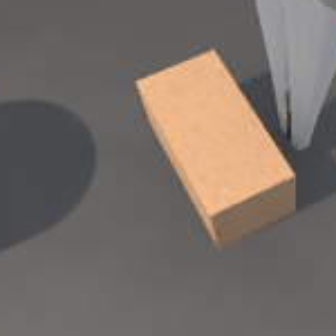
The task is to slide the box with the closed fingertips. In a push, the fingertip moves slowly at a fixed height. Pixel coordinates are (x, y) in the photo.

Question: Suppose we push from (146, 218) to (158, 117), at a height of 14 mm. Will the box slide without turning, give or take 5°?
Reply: No

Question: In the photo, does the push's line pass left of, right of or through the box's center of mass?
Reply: Left of it

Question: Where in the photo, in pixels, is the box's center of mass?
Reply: (216, 146)

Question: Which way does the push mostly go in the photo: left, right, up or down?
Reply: up
